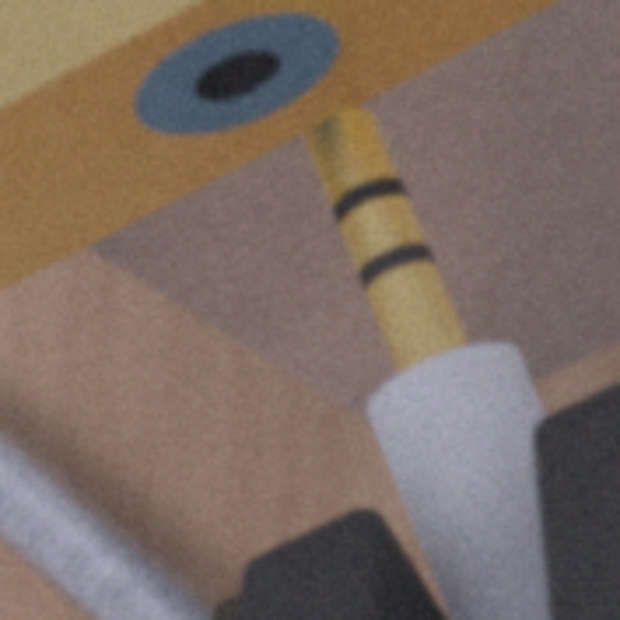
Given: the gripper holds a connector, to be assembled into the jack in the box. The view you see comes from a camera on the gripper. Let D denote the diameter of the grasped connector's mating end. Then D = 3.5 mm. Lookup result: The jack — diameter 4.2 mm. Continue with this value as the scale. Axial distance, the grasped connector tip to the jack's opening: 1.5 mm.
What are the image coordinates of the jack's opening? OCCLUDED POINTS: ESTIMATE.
(237, 75)
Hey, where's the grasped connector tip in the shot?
(336, 119)
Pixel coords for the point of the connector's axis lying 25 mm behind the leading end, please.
(532, 600)
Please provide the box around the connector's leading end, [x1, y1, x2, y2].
[311, 105, 360, 133]
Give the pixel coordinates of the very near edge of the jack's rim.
(228, 55)
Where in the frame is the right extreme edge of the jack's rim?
(280, 58)
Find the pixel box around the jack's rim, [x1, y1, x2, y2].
[193, 49, 280, 101]
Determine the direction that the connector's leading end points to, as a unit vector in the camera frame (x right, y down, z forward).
[-0.35, -0.89, 0.28]
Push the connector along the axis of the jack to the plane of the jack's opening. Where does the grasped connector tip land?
(325, 93)
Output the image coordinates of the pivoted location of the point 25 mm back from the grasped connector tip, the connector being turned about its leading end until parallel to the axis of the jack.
(529, 599)
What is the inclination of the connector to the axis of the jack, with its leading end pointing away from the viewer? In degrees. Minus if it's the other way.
-1
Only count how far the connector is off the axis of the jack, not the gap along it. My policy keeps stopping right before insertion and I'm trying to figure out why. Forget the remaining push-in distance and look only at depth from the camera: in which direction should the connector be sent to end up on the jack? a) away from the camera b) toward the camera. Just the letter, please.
b
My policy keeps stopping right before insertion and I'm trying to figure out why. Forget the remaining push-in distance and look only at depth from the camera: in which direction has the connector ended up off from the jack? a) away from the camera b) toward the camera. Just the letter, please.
a
